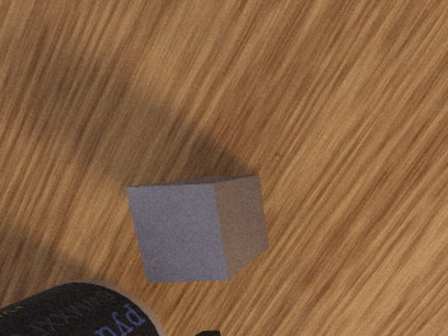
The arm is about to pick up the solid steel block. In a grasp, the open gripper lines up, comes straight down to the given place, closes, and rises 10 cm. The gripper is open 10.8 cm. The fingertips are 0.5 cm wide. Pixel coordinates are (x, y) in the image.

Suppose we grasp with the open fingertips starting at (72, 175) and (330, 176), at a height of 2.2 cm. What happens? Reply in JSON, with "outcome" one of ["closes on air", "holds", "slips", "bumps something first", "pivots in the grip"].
{"outcome": "holds"}
